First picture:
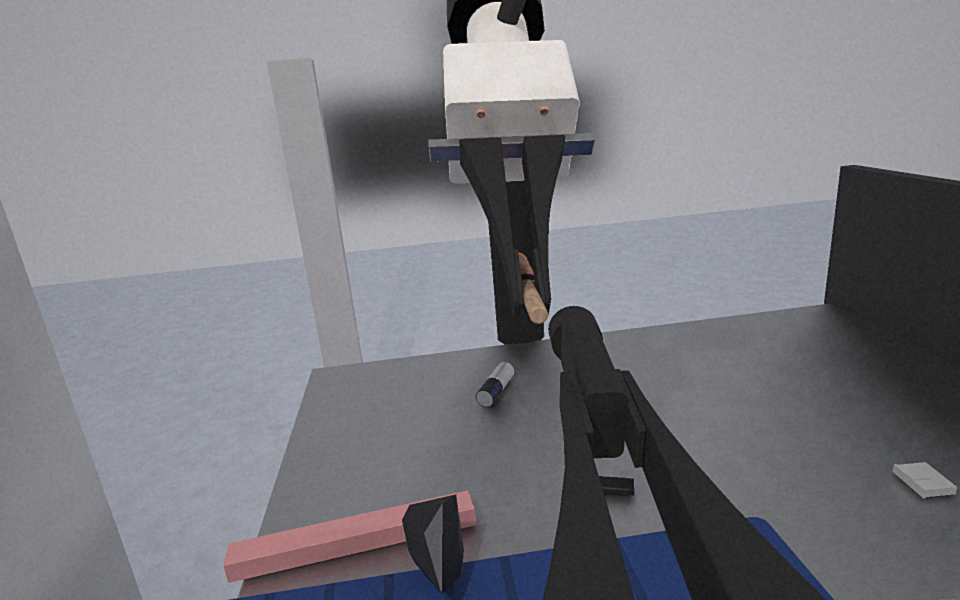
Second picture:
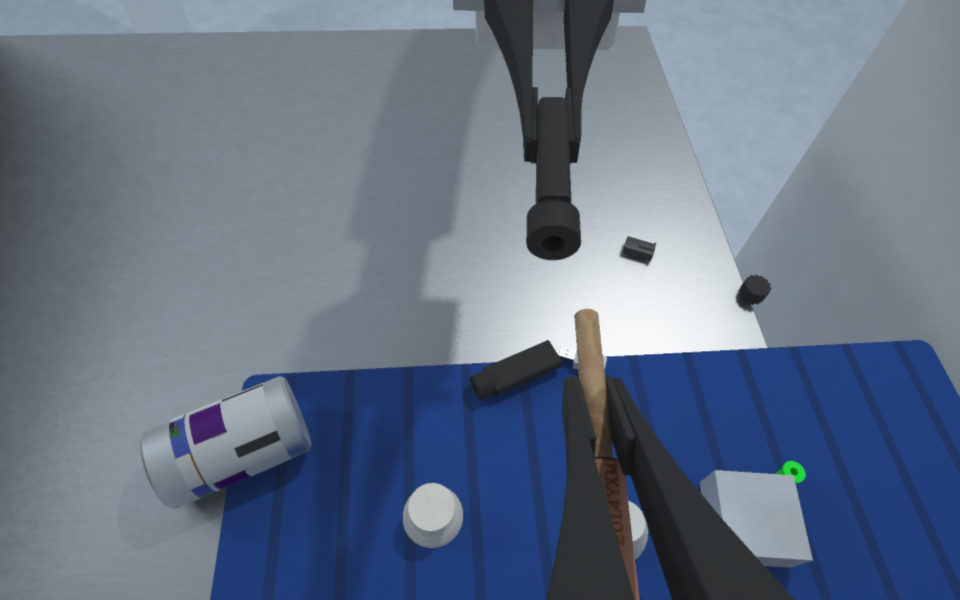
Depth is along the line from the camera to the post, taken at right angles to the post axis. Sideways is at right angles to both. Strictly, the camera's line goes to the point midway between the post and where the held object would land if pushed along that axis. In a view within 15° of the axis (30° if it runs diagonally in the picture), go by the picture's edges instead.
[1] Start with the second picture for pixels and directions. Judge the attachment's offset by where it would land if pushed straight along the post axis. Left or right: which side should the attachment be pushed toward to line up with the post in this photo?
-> right

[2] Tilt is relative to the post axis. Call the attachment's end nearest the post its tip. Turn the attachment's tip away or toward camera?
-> away

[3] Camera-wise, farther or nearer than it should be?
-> Nearer

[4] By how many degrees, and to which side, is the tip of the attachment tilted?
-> 2° to the left
